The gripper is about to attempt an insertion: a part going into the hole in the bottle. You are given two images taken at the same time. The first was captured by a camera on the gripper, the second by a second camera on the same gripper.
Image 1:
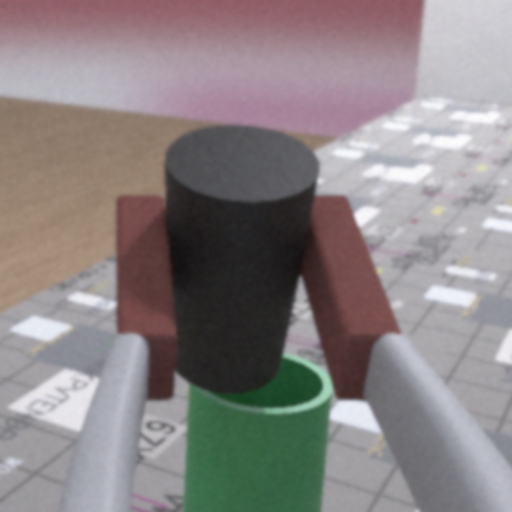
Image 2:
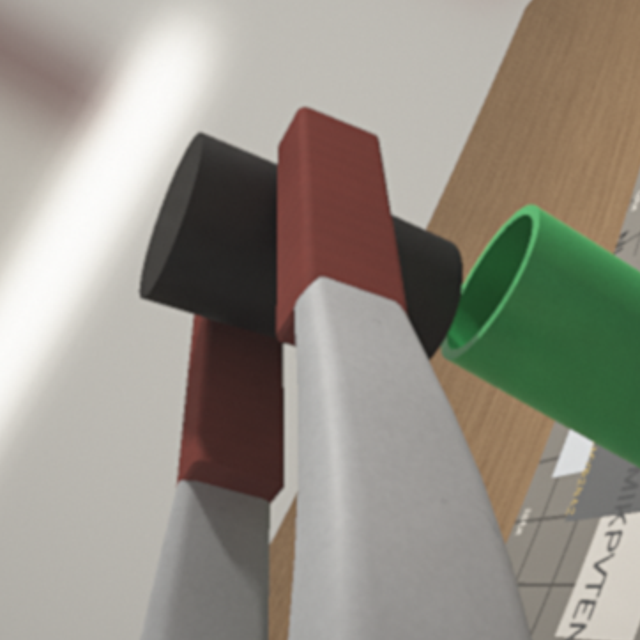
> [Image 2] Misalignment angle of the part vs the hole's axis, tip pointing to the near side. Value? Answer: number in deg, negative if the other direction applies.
-13.8

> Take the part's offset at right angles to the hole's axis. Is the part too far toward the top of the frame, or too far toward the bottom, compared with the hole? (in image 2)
Too far toward the bottom

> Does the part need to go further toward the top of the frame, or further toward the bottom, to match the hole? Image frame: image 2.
Further toward the top

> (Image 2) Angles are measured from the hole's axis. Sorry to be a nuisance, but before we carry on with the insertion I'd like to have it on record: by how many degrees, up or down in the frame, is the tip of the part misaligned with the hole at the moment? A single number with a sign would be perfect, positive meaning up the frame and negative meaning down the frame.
+9.5°

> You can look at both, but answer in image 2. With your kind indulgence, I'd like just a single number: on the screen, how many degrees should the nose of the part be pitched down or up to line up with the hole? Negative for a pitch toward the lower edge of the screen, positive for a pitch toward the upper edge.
-9.5°

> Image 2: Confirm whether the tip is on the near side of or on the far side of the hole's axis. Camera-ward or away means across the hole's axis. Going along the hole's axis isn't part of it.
Far side

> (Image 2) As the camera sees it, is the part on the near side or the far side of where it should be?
the far side
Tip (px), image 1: [224, 354]
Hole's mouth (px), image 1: [260, 378]
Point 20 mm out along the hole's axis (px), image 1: [266, 282]
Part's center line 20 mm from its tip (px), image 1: [232, 269]
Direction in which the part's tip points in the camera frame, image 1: [0.00, 0.84, 0.55]
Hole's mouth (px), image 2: [488, 281]
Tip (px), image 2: [426, 305]
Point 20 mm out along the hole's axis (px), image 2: [379, 216]
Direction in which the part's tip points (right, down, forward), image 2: [0.91, 0.34, 0.25]
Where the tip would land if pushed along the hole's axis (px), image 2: [460, 325]
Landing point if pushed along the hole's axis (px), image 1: [222, 385]

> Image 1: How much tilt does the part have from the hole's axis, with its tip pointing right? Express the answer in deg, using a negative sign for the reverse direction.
-1.7

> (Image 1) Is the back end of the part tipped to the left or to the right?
right
